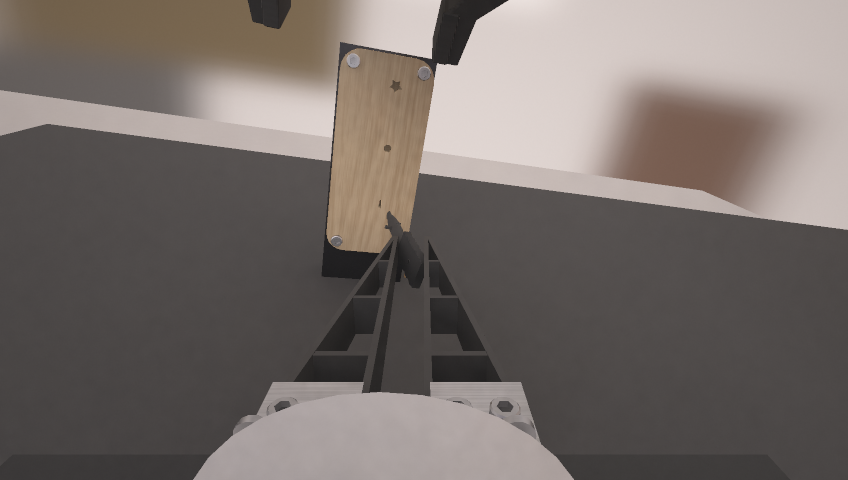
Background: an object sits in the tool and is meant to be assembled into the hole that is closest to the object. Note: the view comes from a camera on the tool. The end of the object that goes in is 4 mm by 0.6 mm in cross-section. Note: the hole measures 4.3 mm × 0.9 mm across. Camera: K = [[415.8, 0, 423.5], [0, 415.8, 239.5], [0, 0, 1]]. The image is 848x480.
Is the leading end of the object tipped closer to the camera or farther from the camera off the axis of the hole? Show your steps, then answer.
If it were straight, the object would be seen about 22° from end-on
It's seen about 29° from end-on
Its tail end leans 29 - 22 = 7° farther from the camera, so its leading end points closer to the camera
Final answer: Closer
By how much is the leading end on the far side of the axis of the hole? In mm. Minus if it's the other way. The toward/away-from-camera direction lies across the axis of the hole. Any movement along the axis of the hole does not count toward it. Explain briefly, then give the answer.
Leading end at (387, 214), hole at (380, 204)
Gap along the axis ≈ 27.5 mm
Pushed straight in, it lands at (383, 193)
Its miss has a component of 9.5 px closer to the camera
Scale that way ≈ 1.86 px/mm
Offset = 9.5 / 1.86 = 5.1 mm
Final answer: -5.1
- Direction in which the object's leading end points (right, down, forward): [-0.30, -0.49, 0.82]
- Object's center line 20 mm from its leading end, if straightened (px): (390, 232)
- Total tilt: 10°
